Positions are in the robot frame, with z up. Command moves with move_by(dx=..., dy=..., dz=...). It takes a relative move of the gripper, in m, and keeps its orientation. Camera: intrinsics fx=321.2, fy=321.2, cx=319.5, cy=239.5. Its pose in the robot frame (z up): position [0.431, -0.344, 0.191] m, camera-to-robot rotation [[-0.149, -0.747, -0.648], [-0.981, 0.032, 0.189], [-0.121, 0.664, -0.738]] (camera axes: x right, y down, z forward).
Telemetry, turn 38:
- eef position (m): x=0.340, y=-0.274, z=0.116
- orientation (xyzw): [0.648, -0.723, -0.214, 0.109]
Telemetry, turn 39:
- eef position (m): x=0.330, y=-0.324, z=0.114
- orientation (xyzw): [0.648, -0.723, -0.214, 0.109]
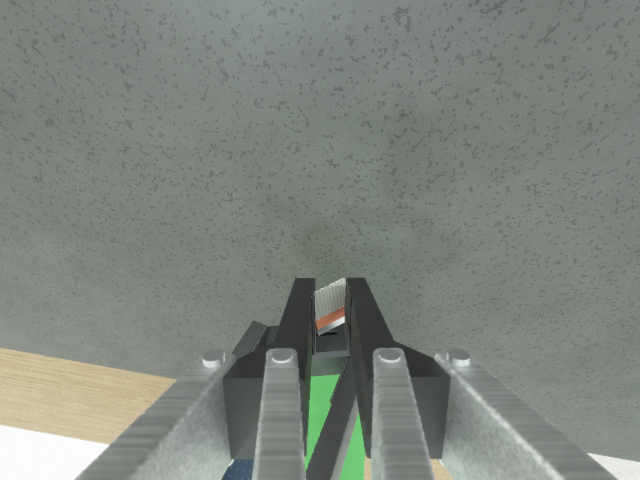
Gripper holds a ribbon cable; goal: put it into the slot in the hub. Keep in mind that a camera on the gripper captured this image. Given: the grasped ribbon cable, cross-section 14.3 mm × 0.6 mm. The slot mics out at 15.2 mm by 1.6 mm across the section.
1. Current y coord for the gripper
-0.324 m
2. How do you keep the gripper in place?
move_by(dx=0.000, dy=0.000, dz=0.000)
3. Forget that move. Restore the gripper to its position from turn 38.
move_by(dx=0.010, dy=0.050, dz=0.002)
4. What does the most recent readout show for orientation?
[0.648, -0.723, -0.214, 0.109]
